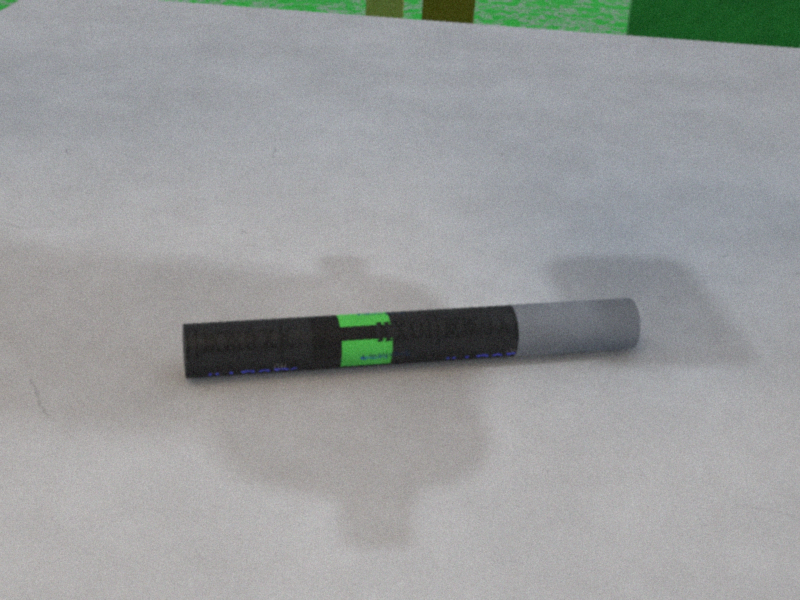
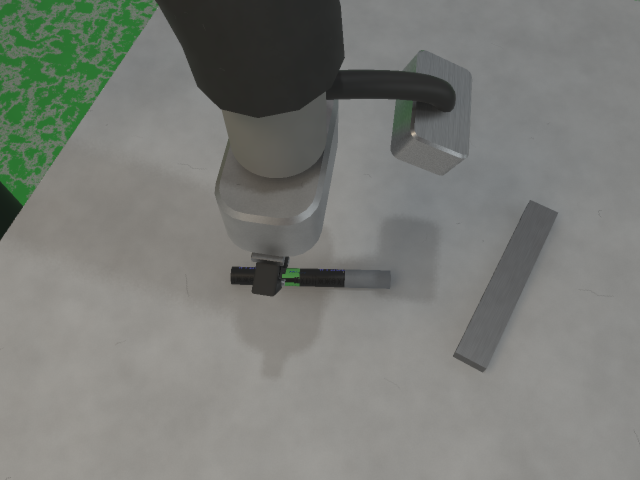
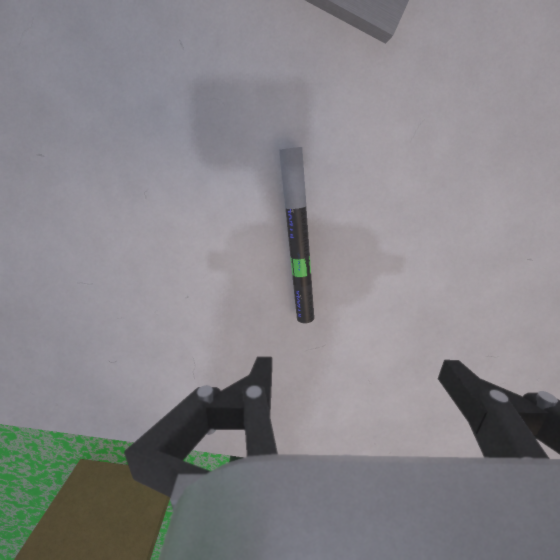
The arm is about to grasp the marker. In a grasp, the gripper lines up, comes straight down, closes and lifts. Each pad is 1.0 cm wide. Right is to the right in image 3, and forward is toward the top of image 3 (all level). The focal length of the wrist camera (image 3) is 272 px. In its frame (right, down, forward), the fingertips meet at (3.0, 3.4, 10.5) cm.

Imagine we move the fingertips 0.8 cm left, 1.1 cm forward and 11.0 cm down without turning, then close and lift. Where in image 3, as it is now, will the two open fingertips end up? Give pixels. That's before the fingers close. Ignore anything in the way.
(265, 249) and (354, 251)

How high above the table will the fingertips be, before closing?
2.7 cm

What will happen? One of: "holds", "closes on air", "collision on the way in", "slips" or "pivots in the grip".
closes on air

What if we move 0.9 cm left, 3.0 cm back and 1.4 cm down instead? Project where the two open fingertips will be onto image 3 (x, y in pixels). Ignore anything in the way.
(255, 393) and (390, 396)

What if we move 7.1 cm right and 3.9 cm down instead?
(412, 314) and (538, 316)

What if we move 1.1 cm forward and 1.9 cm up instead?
(269, 383) and (483, 387)

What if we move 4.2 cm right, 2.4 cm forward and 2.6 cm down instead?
(369, 282) and (517, 285)

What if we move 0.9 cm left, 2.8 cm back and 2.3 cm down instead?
(256, 376) and (384, 379)

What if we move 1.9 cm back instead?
(272, 401) and (429, 404)
